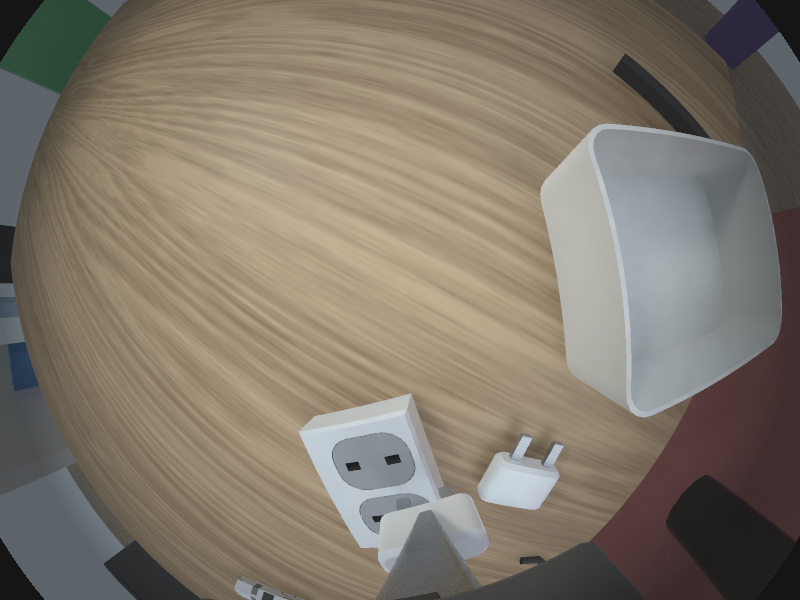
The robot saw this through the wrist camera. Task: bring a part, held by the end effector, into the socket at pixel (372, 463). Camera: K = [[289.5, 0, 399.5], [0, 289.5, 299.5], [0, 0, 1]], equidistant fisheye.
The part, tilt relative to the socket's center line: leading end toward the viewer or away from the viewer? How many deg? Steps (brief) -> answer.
Leading end at (424, 494)
10 mm back along its center line: (426, 506)
If it were straight, that would be at (423, 507)
The difference has a component of 1.2 px toward the viewer
At about 1.46 px/mm, that's 1.2 / 1.46 = 0.8 mm
Its rear end leans asin(0.8 / 10) = 5° that way, so its leading end points away from the viewer
Answer: 5 degrees away
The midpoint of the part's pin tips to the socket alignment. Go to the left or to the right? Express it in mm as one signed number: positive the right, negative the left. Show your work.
Leading end at (424, 494), socket at (372, 463)
Gap along the axis ≈ 4.9 mm
Pushed straight in, it lands at (425, 489)
Its miss has a component of 57.1 px to the right
Scale that way ≈ 1.95 px/mm
Offset = 57.1 / 1.95 = 29.3 mm
Answer: -29.3
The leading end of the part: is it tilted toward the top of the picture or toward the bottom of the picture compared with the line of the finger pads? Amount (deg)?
0 degrees
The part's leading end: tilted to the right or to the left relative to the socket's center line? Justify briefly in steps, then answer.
Leading end at (424, 494)
10 mm back along its center line: (426, 506)
If it were straight, that would be at (423, 507)
The difference has a component of 2.6 px to the right
At about 2.08 px/mm, that's 2.6 / 2.08 = 1.2 mm
Its rear end leans asin(1.2 / 10) = 7° that way, so its leading end points to the left
Answer: Left
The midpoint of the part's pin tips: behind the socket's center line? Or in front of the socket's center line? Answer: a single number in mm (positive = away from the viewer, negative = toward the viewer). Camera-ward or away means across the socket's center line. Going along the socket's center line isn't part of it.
10.0
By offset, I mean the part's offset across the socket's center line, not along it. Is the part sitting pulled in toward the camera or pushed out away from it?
Pushed out away from the camera, 10.0 mm.
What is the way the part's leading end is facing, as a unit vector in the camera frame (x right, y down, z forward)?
[-0.01, 0.04, 1.00]
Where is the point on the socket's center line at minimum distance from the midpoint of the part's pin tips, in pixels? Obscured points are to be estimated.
(370, 468)
